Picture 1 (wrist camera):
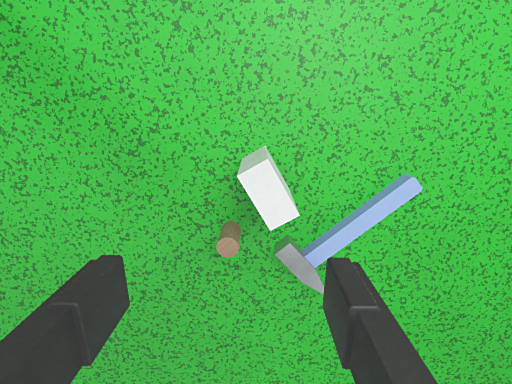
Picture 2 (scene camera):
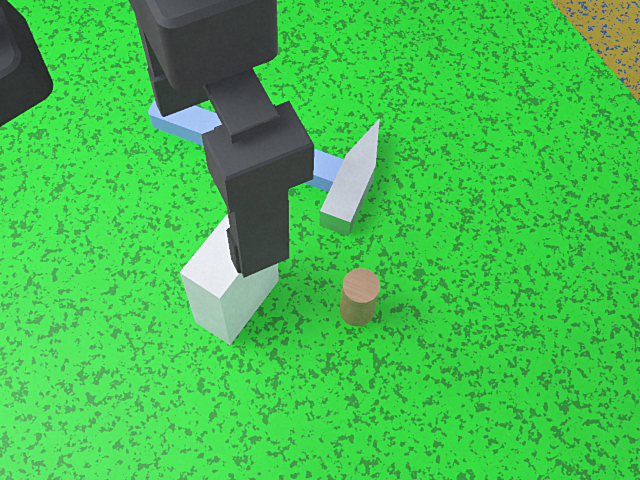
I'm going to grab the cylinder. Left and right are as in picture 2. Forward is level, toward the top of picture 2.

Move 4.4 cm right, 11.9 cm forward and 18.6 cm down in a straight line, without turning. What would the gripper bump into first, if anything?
Nothing
